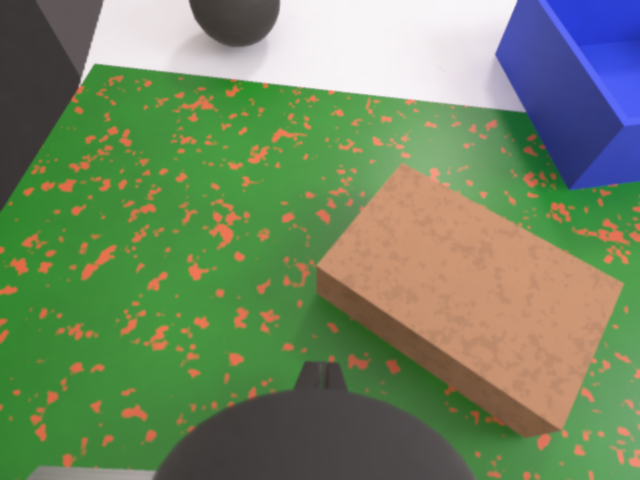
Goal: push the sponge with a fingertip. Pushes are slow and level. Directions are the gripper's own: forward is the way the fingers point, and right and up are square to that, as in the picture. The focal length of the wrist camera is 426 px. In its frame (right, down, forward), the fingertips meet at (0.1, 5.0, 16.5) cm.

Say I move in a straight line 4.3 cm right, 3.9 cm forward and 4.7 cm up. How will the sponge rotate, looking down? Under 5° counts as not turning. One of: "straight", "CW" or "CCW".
CW

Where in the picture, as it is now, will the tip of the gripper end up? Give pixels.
(419, 236)

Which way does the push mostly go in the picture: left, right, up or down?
up

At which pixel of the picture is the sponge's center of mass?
(458, 288)

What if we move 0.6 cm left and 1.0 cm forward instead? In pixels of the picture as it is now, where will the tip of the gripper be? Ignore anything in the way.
(307, 356)

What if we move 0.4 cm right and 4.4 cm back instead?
(333, 443)

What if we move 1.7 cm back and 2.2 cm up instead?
(323, 332)

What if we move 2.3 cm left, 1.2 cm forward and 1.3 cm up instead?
(266, 324)

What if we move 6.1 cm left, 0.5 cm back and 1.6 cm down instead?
(160, 407)
